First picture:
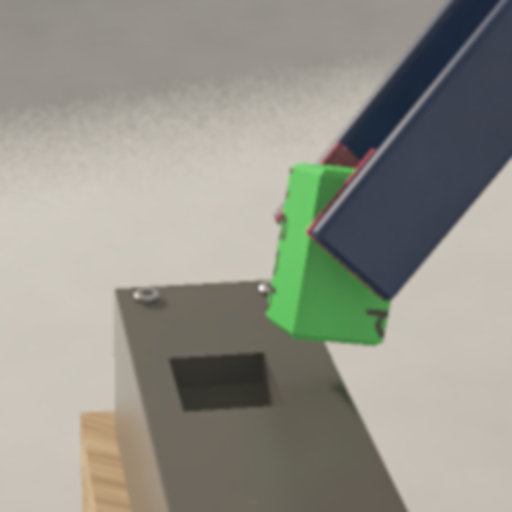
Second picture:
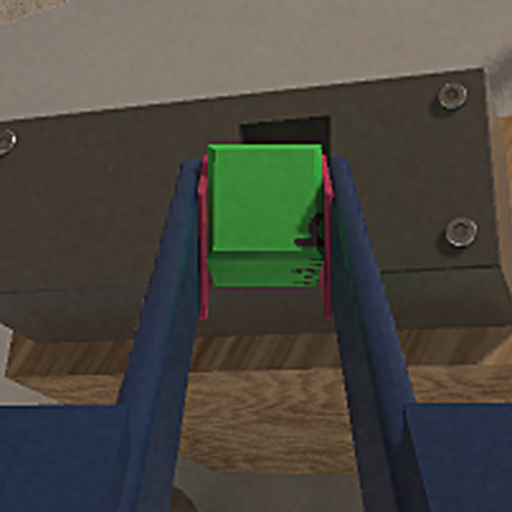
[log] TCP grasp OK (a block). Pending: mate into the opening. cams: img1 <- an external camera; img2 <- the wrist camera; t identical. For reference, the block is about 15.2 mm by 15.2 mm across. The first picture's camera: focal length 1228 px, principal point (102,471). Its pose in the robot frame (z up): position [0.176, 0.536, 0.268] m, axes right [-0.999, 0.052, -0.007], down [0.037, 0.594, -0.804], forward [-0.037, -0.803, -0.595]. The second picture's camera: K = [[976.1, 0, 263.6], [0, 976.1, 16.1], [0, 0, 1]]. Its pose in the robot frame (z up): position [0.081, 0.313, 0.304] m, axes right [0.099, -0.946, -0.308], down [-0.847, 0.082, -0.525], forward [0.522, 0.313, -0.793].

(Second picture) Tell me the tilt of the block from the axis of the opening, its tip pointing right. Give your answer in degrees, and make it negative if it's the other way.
-17.5

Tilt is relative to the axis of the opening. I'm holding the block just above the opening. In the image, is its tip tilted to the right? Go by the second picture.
No
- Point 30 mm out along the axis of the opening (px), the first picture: (235,214)
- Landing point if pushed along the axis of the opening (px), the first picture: (317,374)
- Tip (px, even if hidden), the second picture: (265,236)
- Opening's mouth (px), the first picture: (225,381)
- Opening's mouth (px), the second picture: (282,164)
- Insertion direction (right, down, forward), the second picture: [0.31, 0.53, 0.79]
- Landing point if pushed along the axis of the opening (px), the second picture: (279,253)
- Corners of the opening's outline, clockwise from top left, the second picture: (238,124), (330,114), (329,207), (232,214)
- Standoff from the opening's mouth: 7.8 mm
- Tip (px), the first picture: (321,334)

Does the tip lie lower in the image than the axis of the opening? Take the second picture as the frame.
Yes

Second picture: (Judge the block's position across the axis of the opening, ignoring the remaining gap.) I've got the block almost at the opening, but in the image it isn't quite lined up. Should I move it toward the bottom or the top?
top
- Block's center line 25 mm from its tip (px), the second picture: (264,201)
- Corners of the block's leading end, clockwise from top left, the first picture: (272,322), (346,329), (374,346), (295,339)
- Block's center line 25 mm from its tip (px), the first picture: (349,179)

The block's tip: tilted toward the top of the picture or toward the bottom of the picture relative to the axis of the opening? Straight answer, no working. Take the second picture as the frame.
Up

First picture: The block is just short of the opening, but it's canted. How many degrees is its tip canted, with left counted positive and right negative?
+4.4°

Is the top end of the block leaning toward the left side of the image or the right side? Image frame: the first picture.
Right side

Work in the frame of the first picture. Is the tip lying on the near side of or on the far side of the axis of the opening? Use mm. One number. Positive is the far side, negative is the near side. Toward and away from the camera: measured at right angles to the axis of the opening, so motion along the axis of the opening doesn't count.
4.3
